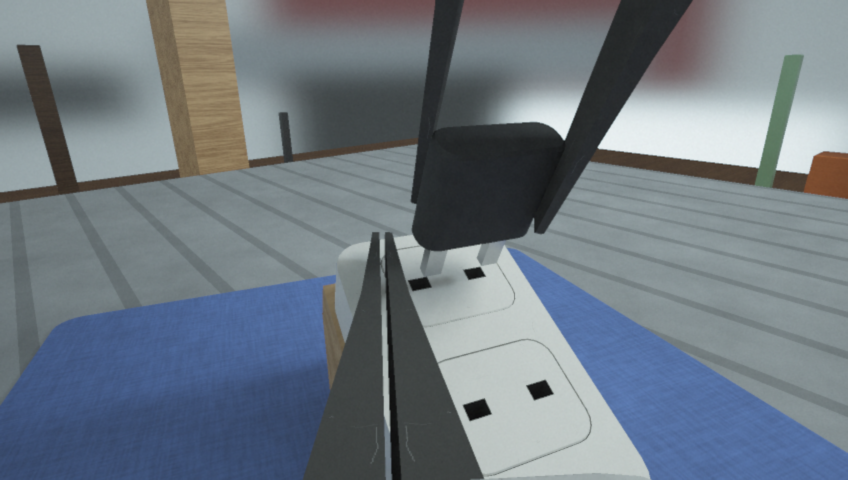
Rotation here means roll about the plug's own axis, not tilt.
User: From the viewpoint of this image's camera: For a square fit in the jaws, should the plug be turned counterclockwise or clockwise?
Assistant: Clockwise

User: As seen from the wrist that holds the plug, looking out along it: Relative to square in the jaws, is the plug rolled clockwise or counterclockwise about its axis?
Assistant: Counterclockwise

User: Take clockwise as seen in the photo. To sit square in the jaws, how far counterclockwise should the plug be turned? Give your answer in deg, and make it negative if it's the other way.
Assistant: -31
